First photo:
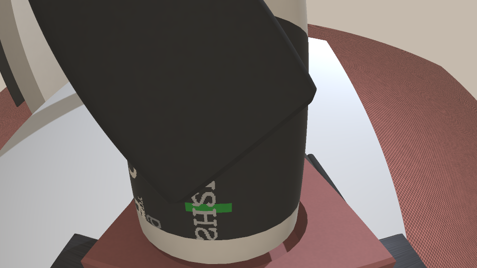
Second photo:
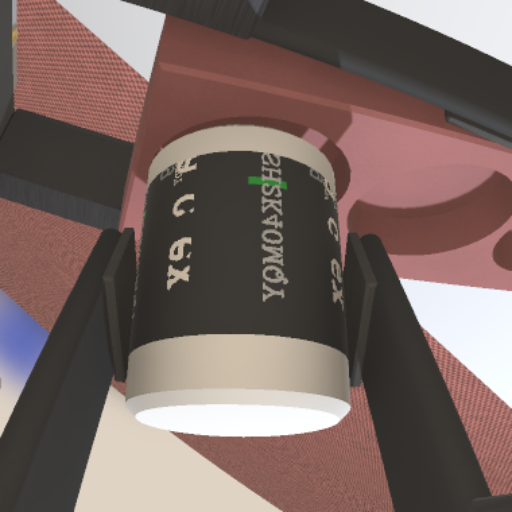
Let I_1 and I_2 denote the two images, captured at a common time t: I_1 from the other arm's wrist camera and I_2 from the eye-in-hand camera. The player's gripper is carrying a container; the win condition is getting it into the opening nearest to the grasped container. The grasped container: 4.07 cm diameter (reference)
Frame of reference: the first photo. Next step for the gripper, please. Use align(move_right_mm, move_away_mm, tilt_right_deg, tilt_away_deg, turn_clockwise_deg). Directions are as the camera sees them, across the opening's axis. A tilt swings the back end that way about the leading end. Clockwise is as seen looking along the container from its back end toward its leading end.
align(1.9, 2.4, 0, 0, 0)
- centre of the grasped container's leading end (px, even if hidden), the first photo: (218, 213)
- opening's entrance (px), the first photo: (224, 209)
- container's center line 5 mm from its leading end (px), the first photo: (217, 197)
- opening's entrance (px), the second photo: (250, 182)
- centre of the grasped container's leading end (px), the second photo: (241, 177)
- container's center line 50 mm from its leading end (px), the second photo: (237, 406)
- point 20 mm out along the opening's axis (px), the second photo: (249, 262)
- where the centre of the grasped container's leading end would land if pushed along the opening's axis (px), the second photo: (241, 176)
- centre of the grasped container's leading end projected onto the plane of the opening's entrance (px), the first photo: (218, 214)
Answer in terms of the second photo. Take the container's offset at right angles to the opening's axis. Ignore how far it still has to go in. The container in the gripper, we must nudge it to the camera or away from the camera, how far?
Away from the camera, 2.3 mm.
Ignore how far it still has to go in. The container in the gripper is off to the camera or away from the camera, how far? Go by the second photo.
To the camera, 2.3 mm.
